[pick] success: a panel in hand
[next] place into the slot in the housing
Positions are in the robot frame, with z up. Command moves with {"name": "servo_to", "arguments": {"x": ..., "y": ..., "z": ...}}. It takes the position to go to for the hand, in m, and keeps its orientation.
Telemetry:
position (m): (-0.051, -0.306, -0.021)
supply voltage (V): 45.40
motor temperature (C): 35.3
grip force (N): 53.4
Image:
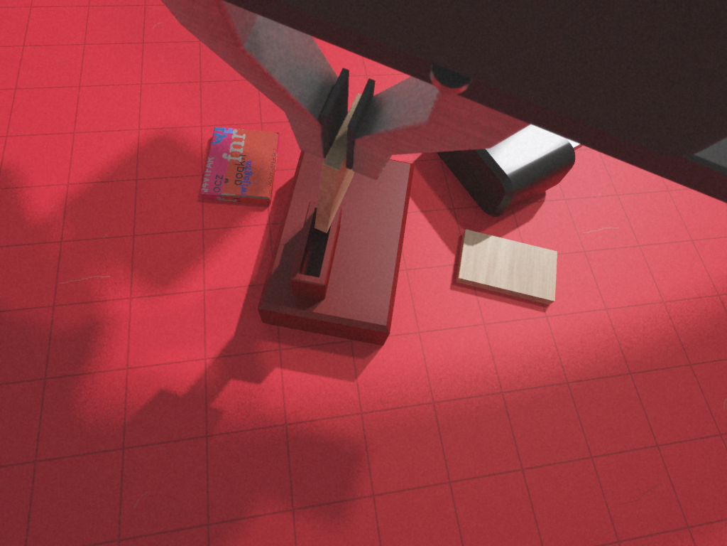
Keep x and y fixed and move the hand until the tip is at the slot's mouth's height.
{"name": "servo_to", "arguments": {"x": -0.051, "y": -0.306, "z": -0.027}}
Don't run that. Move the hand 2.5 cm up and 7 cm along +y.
{"name": "servo_to", "arguments": {"x": -0.051, "y": -0.236, "z": 0.004}}
